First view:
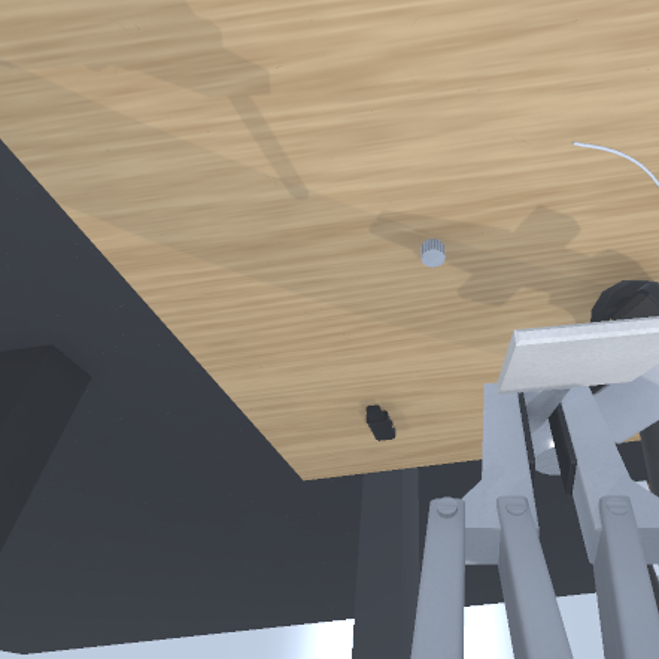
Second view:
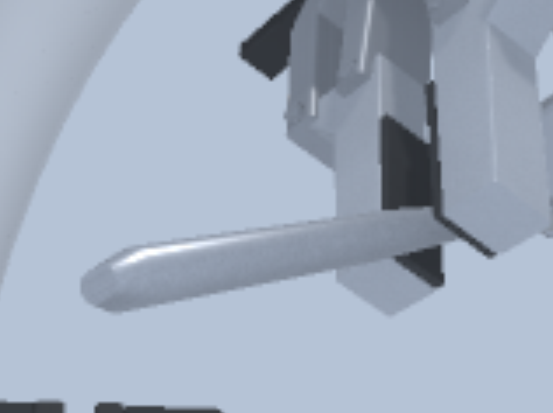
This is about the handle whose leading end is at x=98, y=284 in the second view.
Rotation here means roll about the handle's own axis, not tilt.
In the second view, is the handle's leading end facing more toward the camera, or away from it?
Toward
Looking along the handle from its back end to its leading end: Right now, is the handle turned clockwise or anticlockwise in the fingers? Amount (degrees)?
Anticlockwise, 6 deg
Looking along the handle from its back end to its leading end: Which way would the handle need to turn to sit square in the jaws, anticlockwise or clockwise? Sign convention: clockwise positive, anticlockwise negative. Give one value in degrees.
+6
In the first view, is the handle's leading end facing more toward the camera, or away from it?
Away
